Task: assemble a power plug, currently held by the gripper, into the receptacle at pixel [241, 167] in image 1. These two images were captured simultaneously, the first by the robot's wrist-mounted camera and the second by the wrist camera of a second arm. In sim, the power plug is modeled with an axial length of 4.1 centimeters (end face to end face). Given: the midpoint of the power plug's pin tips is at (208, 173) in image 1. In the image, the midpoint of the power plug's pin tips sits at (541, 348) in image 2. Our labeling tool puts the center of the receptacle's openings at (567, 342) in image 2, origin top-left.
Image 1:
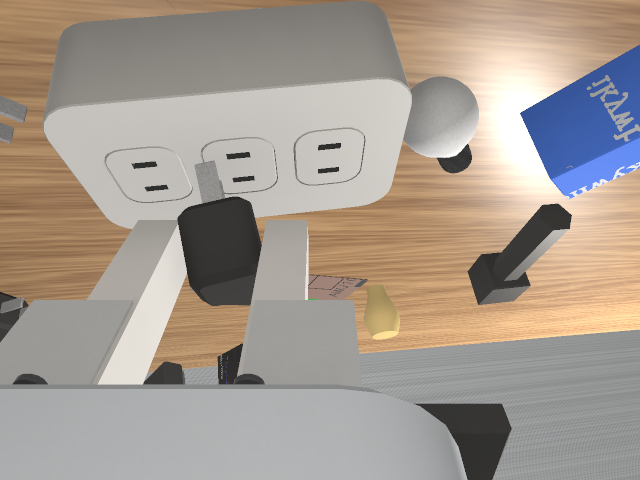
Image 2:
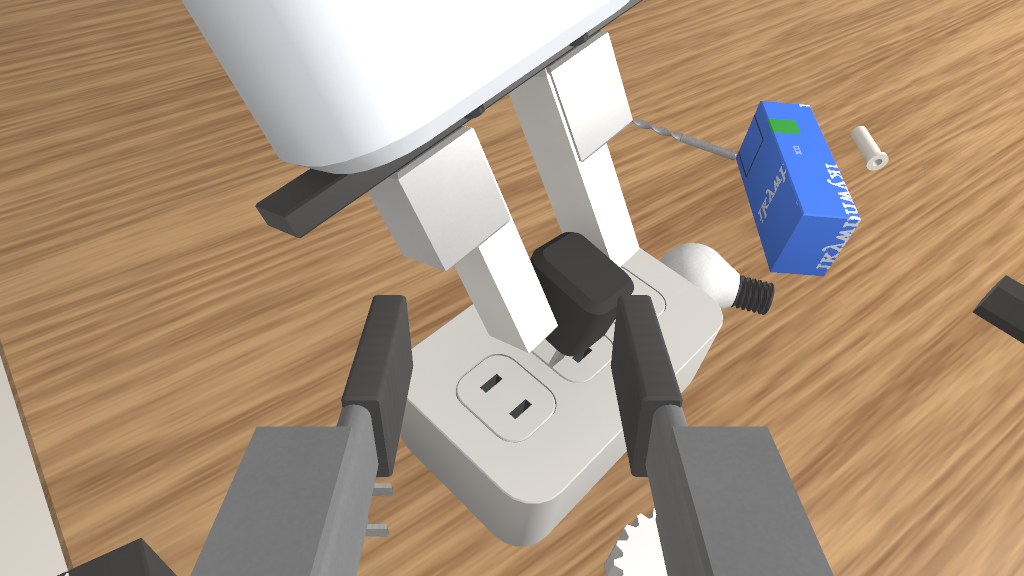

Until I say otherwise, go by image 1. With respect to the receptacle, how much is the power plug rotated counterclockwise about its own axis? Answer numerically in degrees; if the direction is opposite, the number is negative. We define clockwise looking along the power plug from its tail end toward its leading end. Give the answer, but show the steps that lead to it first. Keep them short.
Across its leading end, its midline runs from (198, 175) to (218, 171)
Matched to the receptacle, that would run from (198, 175) to (218, 171)
So it's rolled about 0°
Answer: 0
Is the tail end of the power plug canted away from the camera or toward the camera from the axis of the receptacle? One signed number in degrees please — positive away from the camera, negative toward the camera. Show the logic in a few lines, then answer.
If it were straight, the power plug would be seen about 52° from end-on
It's seen about 59° from end-on
Its tail end leans 59 - 52 = 7° away from the camera, so its leading end points toward the camera
Answer: 7
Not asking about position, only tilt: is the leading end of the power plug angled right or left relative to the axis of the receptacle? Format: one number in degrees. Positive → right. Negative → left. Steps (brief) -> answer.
Leading end at (208, 173)
30 mm back along its center line: (227, 257)
If it were straight, that would be at (210, 254)
The difference has a component of 16.1 px right
At about 3.42 px/mm, that's 16.1 / 3.42 = 4.7 mm
Its tail end leans asin(4.7 / 30) = 9° that way, so its leading end points left
Answer: -9
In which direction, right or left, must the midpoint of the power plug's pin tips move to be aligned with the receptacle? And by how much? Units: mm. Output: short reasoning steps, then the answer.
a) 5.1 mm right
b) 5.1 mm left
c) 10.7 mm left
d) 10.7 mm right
Leading end at (208, 173), receptacle at (241, 167)
Gap along the axis ≈ 3.3 mm
Pushed straight in, it lands at (208, 165)
Its miss has a component of 32.8 px left
Scale that way ≈ 3.07 px/mm
Offset = 32.8 / 3.07 = 10.7 mm
Answer: d
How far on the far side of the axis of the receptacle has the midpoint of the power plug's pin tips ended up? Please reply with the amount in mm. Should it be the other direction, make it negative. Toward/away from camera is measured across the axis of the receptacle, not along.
-1.7
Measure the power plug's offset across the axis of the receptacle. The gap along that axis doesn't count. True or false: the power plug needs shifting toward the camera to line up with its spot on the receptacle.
False
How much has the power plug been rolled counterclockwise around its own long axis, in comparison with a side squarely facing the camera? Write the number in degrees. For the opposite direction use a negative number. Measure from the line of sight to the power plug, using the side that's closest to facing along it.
4
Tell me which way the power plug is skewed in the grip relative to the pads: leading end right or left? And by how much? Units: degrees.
16 deg left
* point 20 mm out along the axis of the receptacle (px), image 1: (244, 218)
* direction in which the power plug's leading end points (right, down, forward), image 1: [-0.27, -0.90, 0.34]
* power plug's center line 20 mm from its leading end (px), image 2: (561, 311)
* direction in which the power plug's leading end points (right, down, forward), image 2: [-0.28, 0.63, 0.73]
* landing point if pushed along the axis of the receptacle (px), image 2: (540, 354)
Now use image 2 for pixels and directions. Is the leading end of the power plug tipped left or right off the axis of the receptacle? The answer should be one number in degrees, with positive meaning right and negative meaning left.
-11
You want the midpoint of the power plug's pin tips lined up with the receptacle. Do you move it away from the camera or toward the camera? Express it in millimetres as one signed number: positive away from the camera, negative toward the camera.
7.3
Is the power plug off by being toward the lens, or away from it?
Toward the lens, 7.3 mm.
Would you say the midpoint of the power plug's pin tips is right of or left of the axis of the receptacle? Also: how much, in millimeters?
8.0 mm left
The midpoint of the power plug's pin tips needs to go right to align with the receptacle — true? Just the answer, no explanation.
yes
